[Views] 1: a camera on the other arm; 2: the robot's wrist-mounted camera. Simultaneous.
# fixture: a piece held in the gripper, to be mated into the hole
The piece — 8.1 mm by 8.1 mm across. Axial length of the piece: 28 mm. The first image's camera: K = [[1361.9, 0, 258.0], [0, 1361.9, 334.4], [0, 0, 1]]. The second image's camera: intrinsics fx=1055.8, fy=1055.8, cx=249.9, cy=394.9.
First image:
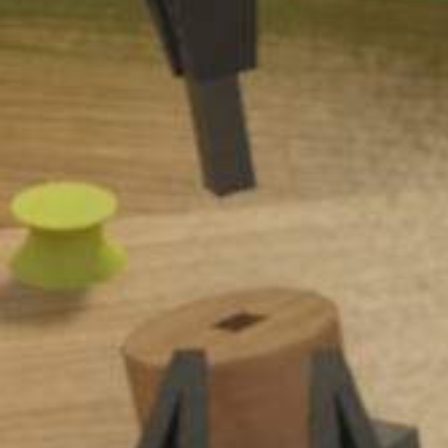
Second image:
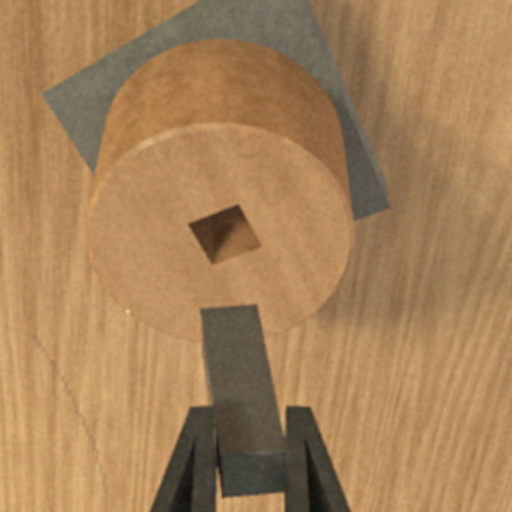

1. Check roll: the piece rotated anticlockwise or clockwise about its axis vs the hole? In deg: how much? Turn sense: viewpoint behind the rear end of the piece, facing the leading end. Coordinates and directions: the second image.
25° clockwise
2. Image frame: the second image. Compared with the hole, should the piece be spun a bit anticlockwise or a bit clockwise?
anticlockwise
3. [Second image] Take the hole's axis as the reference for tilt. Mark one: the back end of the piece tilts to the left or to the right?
right
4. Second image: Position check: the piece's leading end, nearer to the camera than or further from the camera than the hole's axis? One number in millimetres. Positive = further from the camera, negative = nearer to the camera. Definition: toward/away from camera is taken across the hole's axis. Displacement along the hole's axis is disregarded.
-3.3
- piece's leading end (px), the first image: [230, 188]
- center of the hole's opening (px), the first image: [239, 322]
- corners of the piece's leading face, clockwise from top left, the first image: [204, 188], [242, 177], [257, 188], [218, 199]
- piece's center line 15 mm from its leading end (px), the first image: [217, 114]
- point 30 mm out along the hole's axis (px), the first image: [210, 177]
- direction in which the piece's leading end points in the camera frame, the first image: [0.16, 0.88, 0.44]
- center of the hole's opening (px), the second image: [225, 235]
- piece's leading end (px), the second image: [229, 327]
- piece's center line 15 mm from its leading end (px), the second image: [241, 401]
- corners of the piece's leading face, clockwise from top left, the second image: [199, 307], [257, 302], [257, 345], [201, 350]
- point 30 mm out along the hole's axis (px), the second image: [221, 357]
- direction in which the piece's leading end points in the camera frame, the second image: [-0.12, -0.70, 0.70]
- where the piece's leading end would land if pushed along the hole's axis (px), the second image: [231, 218]
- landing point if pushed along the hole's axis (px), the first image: [256, 318]
